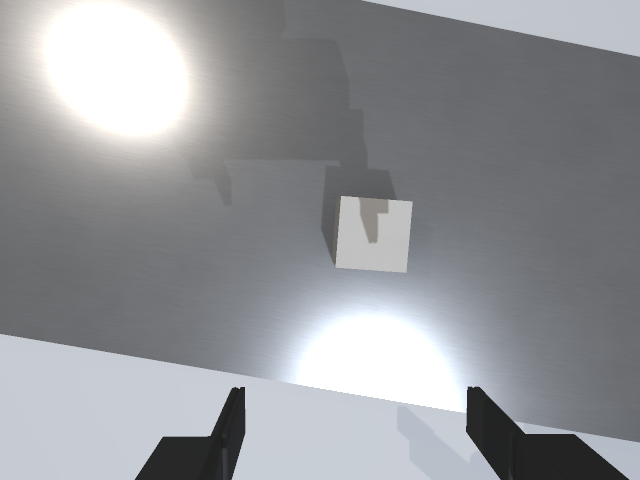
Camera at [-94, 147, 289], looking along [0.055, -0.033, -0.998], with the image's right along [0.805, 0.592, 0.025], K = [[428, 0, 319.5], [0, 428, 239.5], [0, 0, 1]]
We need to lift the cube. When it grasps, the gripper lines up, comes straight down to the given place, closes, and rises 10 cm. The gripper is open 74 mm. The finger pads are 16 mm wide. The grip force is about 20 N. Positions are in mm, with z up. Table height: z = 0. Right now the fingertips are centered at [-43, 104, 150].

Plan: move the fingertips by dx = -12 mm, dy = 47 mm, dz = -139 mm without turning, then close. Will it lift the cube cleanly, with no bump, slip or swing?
Yes.

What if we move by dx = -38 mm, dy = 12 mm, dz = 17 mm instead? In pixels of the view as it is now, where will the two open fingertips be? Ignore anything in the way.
[153, 329] and [409, 329]

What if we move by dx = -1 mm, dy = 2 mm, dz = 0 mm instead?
[245, 403] and [466, 402]

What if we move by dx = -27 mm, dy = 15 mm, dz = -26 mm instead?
[220, 309] and [410, 309]

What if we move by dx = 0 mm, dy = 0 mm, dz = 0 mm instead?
[244, 409] and [465, 408]

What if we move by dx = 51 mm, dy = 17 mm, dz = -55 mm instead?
[373, 390] and [530, 389]

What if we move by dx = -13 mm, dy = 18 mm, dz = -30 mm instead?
[254, 321] and [439, 321]
